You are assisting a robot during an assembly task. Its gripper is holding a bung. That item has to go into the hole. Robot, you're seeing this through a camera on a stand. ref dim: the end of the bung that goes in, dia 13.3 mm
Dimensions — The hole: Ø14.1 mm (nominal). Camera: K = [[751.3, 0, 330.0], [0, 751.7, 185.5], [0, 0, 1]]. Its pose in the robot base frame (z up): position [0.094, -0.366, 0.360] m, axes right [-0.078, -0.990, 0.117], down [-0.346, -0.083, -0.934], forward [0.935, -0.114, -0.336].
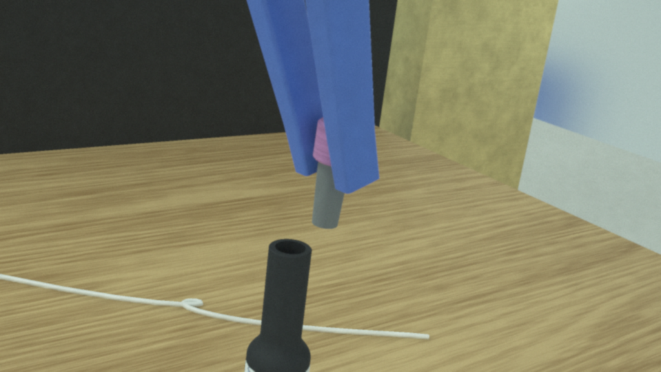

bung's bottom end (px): (324, 223)
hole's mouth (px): (290, 247)
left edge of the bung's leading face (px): (311, 221)
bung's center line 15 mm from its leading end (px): (329, 191)
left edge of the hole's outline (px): (275, 245)
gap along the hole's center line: 18.1 mm
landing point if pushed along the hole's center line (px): (320, 261)
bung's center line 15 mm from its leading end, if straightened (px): (328, 191)
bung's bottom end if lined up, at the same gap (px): (294, 210)
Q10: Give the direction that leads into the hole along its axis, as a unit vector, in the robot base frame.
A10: [0.00, 0.00, -1.00]
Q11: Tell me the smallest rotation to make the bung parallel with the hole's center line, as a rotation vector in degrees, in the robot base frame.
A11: [-2, 1, 0]
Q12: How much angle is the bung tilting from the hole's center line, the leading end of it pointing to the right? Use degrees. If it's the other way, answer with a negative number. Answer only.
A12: -1.7
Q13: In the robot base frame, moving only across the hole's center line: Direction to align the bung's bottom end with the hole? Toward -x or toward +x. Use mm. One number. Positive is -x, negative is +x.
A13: -12.1
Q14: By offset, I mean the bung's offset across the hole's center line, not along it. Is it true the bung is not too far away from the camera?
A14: Yes
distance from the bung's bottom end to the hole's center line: 17.6 mm
